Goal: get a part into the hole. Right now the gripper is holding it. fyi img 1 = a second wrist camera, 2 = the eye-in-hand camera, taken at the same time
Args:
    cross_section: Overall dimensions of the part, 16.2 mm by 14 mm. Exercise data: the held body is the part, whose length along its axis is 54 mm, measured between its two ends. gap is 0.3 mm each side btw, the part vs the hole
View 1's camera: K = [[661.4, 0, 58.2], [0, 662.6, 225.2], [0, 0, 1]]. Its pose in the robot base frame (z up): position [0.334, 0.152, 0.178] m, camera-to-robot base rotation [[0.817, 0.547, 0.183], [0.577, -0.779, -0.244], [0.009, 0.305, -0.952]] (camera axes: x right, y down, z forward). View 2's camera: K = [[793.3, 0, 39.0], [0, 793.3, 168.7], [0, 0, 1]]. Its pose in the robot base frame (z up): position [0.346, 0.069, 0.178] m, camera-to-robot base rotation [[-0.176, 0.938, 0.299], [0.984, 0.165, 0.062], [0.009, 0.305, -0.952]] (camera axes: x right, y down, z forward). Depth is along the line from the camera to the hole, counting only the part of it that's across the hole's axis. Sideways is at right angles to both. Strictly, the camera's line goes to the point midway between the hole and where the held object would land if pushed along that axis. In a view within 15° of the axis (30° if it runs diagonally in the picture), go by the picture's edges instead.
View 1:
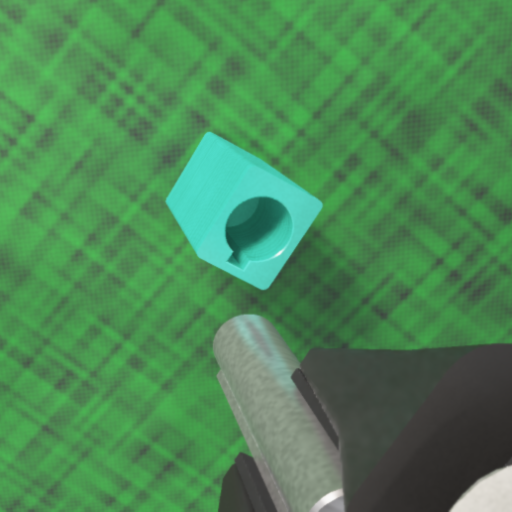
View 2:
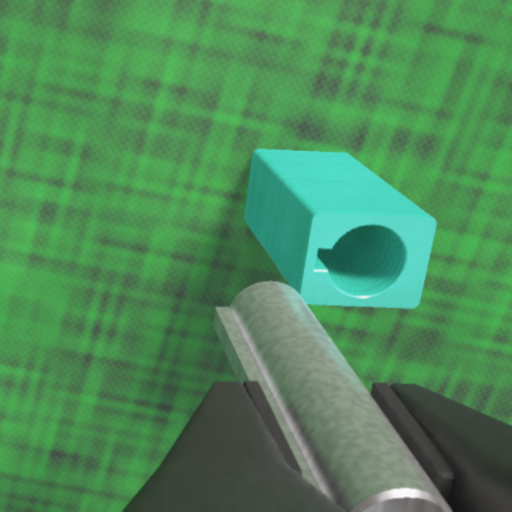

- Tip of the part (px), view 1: (245, 343)
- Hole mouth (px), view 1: (259, 229)
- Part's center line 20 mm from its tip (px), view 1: (275, 395)
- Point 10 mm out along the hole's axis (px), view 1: (273, 245)
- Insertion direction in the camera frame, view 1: [-0.01, -0.31, 0.95]
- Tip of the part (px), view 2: (265, 315)
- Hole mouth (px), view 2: (367, 261)
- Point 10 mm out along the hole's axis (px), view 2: (390, 285)
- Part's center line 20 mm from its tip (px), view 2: (302, 378)
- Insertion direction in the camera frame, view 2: [-0.01, -0.31, 0.95]
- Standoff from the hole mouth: 10 mm
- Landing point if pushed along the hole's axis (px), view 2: (250, 289)
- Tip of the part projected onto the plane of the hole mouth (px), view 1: (232, 321)
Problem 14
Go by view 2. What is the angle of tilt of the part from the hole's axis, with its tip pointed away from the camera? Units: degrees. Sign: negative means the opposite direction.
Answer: 0
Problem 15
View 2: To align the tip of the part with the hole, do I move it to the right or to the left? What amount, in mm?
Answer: 20 mm right
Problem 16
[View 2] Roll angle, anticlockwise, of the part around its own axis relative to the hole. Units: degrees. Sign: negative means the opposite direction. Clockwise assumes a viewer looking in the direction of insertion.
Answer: 2
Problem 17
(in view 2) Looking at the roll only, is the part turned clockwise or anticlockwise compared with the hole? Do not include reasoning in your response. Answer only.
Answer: Anticlockwise
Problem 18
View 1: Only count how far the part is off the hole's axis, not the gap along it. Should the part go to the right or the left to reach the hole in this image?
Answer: The right
